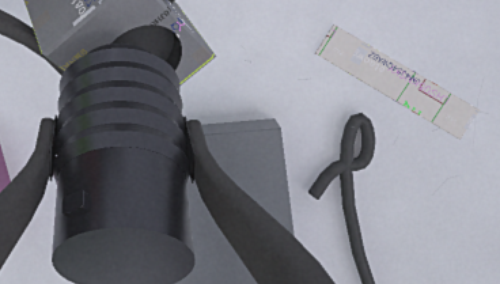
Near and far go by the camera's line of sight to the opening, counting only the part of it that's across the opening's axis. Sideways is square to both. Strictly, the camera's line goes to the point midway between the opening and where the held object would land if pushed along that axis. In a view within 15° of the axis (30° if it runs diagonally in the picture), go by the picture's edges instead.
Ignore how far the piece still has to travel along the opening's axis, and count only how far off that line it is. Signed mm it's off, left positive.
9 mm
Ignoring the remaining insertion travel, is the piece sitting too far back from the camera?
No.
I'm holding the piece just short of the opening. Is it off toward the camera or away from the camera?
It's off toward the camera.
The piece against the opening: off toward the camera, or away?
toward the camera
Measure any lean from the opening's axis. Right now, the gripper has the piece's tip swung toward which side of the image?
Right
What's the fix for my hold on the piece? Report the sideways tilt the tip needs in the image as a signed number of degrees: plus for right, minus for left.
-19.2°
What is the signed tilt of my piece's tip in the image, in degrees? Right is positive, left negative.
19.2°
